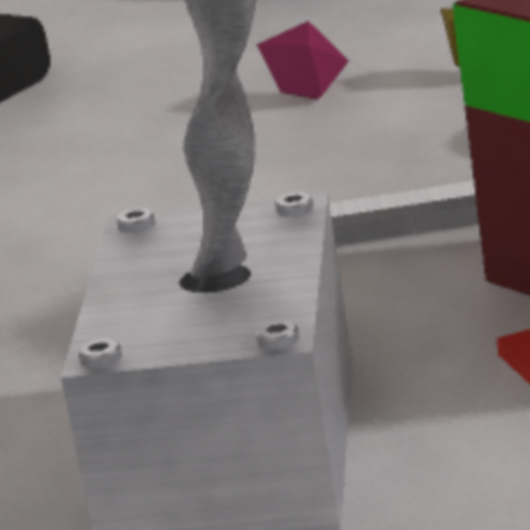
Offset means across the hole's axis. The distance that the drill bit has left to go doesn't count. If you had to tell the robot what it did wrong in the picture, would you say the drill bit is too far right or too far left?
I'd say it's too far right.
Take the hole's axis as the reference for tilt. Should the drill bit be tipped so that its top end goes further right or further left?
left
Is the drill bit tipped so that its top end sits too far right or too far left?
right
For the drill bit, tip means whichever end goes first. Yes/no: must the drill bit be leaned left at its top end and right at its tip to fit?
yes
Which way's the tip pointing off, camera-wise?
Away from the camera.
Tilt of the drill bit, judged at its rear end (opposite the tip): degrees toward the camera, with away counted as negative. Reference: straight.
10.8°
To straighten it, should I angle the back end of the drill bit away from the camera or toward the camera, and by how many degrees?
Away from the camera, 10.8 degrees
